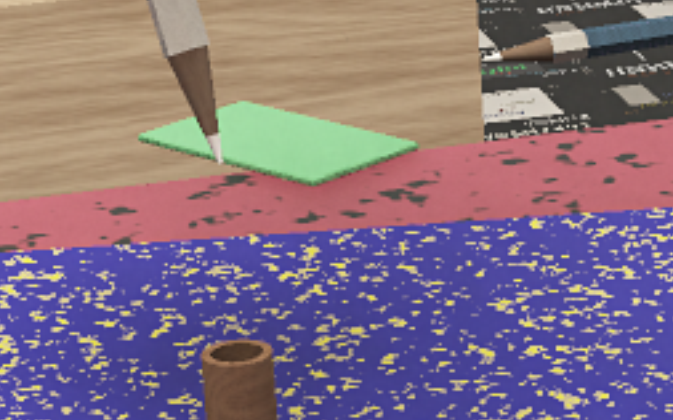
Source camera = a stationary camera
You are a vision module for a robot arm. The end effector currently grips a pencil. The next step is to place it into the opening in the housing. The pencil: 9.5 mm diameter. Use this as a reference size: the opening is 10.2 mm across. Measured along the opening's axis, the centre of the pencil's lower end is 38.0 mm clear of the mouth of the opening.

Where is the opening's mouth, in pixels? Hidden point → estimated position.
(236, 352)
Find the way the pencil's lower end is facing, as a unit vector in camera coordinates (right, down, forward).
[0.29, 0.95, -0.09]
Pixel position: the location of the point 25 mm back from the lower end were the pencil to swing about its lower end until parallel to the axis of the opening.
(211, 36)
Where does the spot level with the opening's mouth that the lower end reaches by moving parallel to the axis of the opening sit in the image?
(234, 351)
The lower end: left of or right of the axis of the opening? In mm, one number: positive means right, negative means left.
0
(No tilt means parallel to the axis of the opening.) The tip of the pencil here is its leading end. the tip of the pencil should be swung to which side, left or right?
left
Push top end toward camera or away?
toward
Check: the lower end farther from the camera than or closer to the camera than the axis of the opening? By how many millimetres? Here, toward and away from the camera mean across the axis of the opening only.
Farther, 1 mm
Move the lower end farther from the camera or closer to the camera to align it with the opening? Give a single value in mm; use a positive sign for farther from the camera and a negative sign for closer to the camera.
-1
